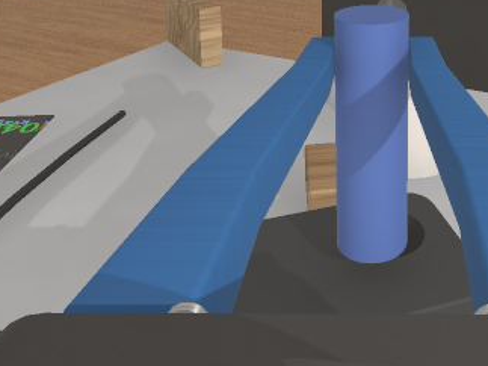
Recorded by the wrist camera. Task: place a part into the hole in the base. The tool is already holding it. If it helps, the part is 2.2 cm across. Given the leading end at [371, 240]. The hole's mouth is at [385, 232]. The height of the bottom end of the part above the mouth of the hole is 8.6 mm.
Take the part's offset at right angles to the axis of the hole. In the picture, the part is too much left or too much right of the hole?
Too much left

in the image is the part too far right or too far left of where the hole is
too far left

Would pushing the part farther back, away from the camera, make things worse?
No

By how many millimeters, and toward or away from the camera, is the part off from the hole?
16.6 mm toward the camera.

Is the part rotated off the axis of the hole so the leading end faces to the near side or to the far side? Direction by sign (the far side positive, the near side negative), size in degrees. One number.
0

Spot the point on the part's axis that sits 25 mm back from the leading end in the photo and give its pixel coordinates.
[371, 166]

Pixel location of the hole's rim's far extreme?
[384, 210]

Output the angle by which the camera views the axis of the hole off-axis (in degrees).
56

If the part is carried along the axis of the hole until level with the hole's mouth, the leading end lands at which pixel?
[372, 265]

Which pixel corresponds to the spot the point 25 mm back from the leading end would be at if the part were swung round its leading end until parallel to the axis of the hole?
[371, 166]

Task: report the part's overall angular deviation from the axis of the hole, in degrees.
0
